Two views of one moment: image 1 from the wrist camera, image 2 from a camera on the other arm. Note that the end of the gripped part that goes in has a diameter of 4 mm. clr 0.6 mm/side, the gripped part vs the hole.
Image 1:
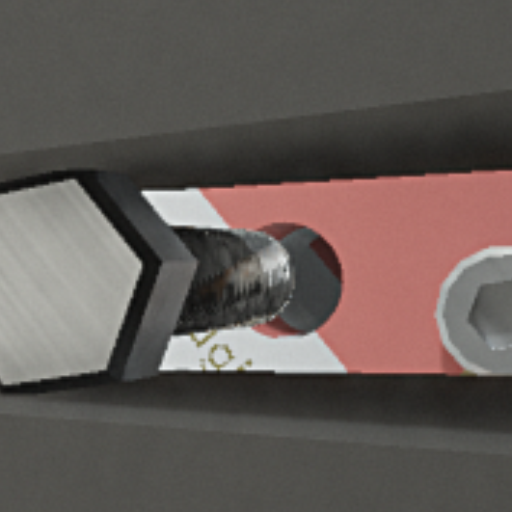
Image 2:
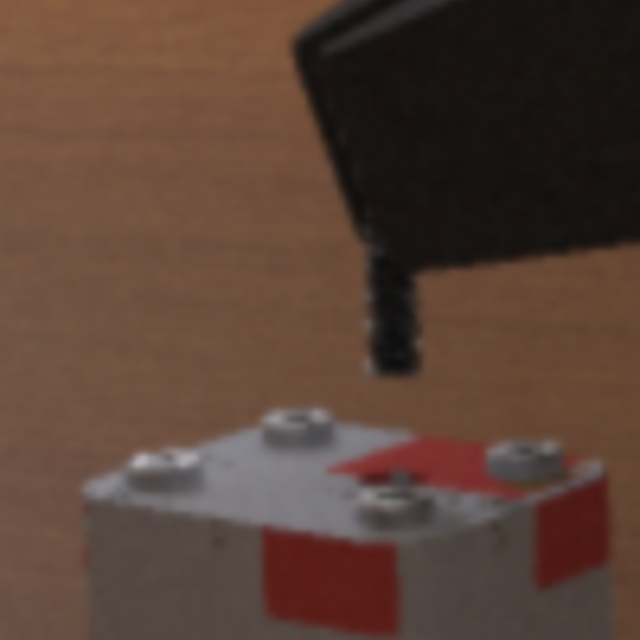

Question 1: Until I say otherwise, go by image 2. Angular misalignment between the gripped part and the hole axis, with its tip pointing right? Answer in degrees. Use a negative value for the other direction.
0

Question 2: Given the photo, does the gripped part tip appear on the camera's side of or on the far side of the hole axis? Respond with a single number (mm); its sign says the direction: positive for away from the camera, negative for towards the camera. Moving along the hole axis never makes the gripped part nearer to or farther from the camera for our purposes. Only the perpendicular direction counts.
0
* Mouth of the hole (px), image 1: [283, 280]
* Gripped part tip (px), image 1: [247, 278]
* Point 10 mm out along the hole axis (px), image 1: [217, 282]
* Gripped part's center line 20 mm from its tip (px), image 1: [56, 282]
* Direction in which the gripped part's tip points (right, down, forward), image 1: [0.48, 0.00, 0.88]
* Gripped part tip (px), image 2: [395, 373]
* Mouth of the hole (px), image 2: [392, 479]
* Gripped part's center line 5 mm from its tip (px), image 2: [392, 303]
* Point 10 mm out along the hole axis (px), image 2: [387, 341]
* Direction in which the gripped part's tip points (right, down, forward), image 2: [0.04, 1.00, 0.04]
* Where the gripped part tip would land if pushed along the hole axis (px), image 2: [399, 478]
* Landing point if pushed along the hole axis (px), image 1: [295, 277]

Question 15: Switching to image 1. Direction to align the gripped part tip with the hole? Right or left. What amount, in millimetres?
Left, 1 mm
